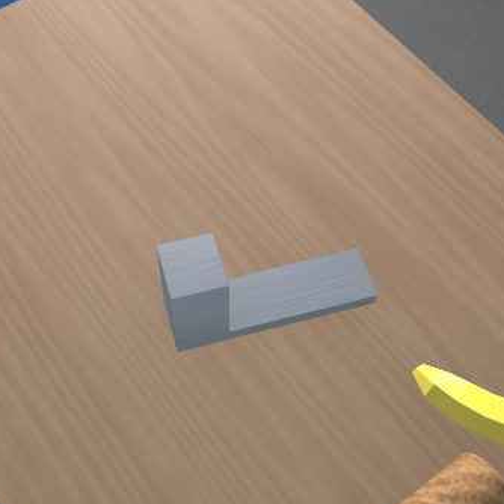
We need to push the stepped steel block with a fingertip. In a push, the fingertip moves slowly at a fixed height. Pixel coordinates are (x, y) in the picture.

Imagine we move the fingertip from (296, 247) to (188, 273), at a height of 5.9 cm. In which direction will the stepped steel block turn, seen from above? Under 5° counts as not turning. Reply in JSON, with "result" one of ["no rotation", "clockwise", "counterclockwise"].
{"result": "no rotation"}
